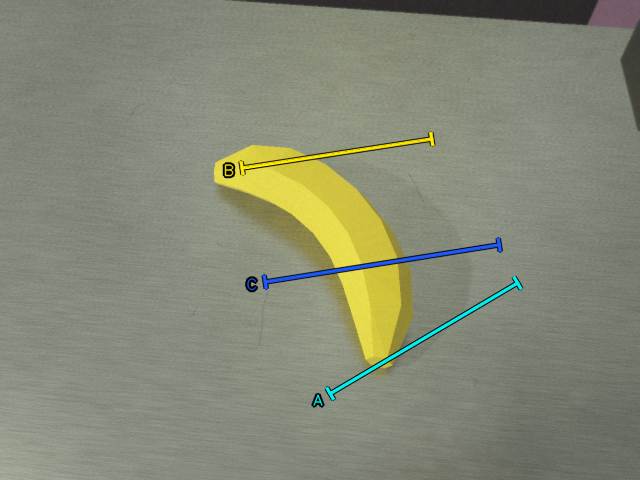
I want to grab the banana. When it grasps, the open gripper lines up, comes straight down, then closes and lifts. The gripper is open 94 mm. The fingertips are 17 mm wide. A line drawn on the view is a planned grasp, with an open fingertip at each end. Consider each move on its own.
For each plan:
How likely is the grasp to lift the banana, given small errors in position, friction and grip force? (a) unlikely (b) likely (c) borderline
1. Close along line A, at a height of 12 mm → a
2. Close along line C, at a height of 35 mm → a
